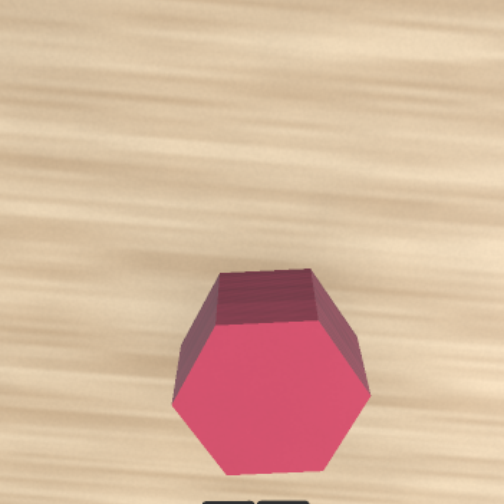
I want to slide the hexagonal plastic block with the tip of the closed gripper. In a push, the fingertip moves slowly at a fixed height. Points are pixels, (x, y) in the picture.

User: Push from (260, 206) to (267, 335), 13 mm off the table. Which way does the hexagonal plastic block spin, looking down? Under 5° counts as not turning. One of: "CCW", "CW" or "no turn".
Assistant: no turn
